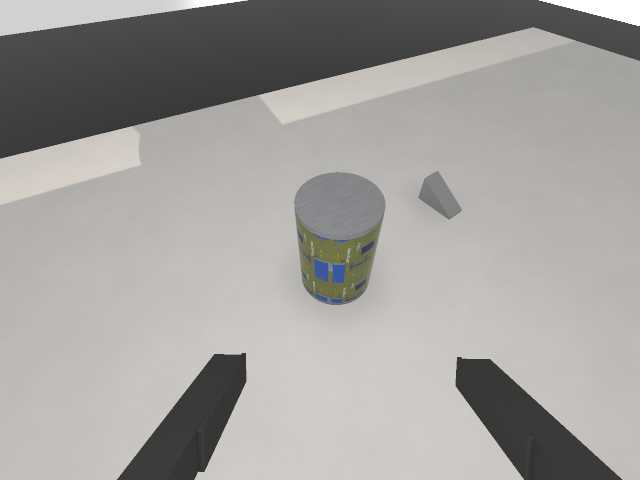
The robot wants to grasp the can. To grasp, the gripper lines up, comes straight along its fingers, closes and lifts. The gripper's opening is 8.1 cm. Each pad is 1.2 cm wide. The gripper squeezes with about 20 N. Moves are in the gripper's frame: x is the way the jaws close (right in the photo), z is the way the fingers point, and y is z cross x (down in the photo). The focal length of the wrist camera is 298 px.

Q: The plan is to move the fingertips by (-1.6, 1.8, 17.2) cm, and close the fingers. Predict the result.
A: A finger catches its edge, and pushes it aside.

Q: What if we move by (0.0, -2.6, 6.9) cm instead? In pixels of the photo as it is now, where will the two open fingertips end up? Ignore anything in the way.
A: (275, 268) and (409, 269)

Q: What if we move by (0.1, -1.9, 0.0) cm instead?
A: (246, 319) and (459, 322)

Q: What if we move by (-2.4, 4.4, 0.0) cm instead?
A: (189, 469) and (388, 474)

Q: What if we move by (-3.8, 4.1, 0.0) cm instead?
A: (155, 460) and (355, 465)

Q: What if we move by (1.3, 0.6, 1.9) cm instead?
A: (285, 358) and (464, 361)

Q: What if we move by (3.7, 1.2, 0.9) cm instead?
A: (339, 385) and (534, 389)

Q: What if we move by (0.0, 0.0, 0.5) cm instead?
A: (249, 360) and (450, 364)

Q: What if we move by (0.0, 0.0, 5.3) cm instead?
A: (271, 317) and (414, 320)
